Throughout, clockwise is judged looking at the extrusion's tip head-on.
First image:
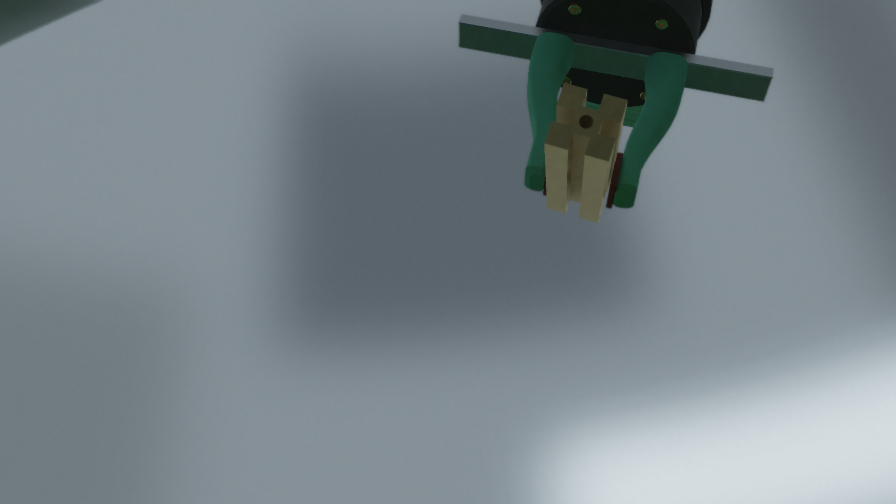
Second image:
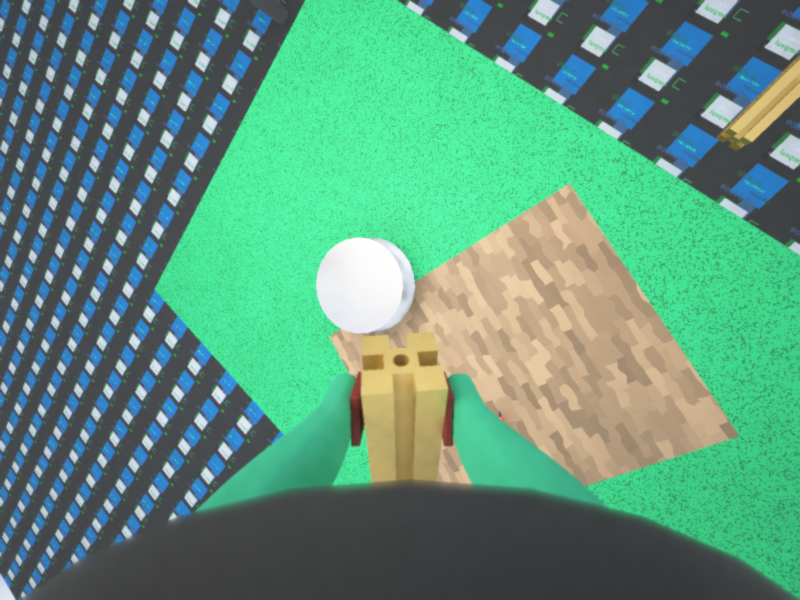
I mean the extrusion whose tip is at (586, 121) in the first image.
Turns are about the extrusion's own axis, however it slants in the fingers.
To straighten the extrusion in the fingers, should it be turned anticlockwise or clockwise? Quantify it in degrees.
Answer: 5 degrees anticlockwise
